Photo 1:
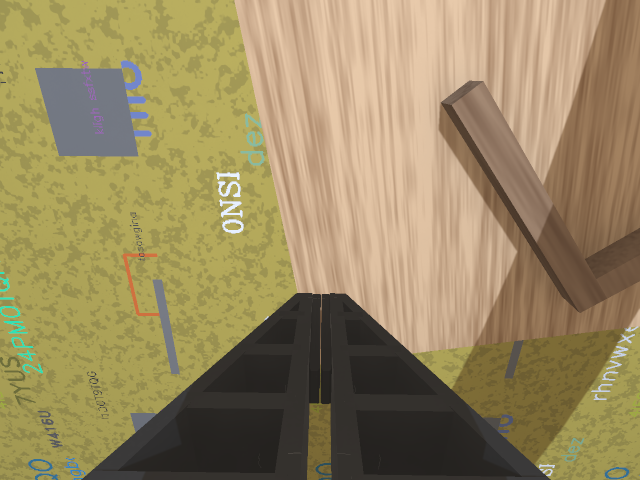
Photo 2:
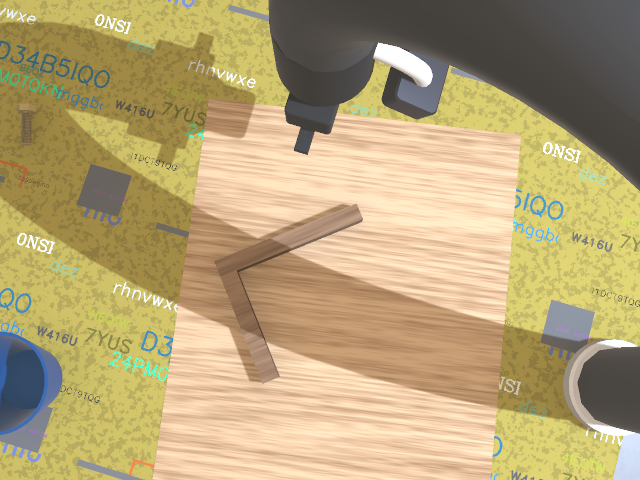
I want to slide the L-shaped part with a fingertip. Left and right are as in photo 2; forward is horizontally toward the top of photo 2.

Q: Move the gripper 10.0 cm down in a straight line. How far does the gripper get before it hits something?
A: All the way
